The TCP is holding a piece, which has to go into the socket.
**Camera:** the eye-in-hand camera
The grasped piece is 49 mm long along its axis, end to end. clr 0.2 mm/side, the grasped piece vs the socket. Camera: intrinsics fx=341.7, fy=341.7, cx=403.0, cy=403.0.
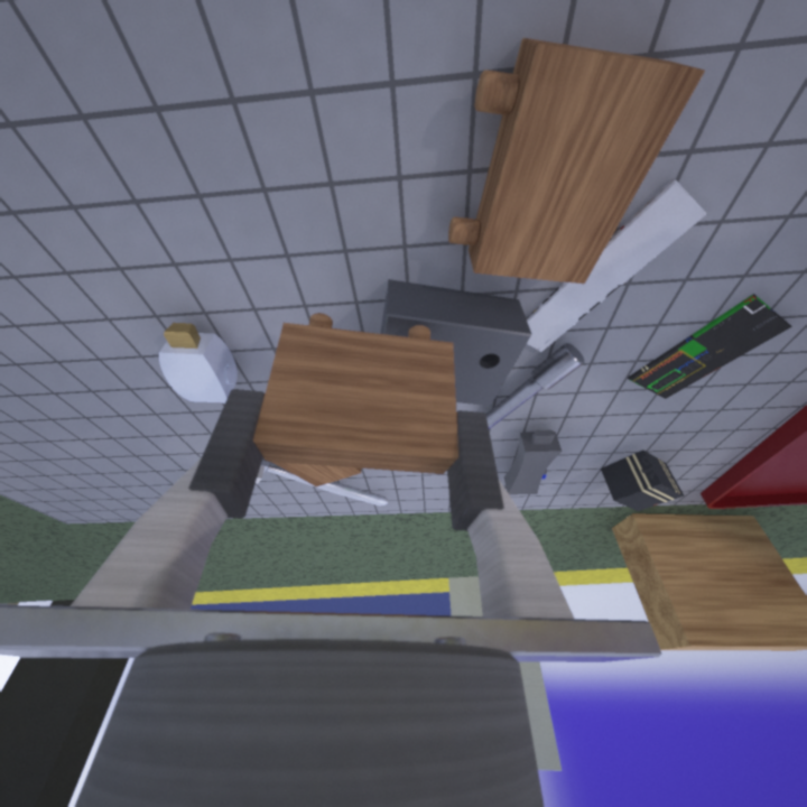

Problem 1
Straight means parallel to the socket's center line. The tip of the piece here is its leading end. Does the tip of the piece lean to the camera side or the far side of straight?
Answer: It leans to the camera side, by 11°.
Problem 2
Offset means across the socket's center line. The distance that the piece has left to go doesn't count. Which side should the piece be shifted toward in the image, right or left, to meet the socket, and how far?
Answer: Right, 28.0 mm
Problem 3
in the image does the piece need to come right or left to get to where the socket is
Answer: right
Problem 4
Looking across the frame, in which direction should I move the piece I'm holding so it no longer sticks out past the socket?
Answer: To the right.
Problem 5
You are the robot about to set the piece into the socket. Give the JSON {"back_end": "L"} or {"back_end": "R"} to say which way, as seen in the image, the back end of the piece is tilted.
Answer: {"back_end": "L"}
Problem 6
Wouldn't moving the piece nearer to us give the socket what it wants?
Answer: No
